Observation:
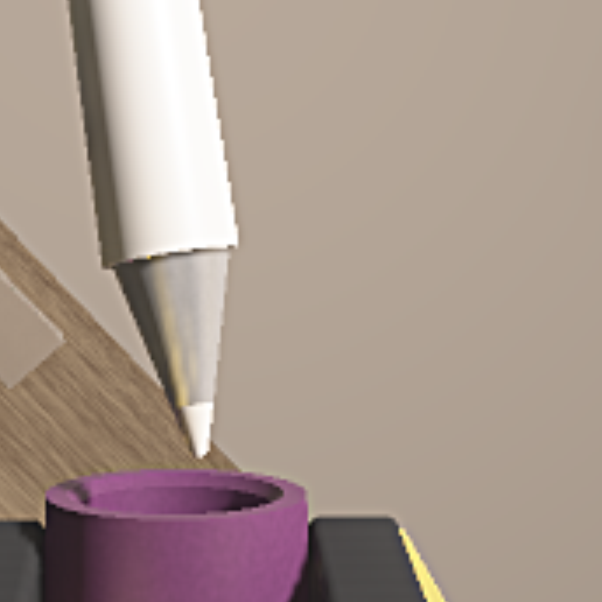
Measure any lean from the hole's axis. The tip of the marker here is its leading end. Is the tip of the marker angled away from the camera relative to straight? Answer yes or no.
no
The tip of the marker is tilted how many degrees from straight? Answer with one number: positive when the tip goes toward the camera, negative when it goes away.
+5°
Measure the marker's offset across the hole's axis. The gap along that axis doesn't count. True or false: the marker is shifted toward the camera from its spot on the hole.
True
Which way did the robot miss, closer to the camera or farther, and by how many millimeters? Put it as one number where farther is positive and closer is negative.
-8.2 mm
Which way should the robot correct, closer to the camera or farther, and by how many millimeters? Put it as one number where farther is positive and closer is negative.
+8.2 mm
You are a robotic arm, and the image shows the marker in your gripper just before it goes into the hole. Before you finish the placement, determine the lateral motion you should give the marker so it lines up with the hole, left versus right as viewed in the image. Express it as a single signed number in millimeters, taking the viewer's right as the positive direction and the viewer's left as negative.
-2.3 mm
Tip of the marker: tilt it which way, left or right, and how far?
8° to the left
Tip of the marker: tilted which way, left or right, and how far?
8° to the right
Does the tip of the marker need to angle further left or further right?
Further left
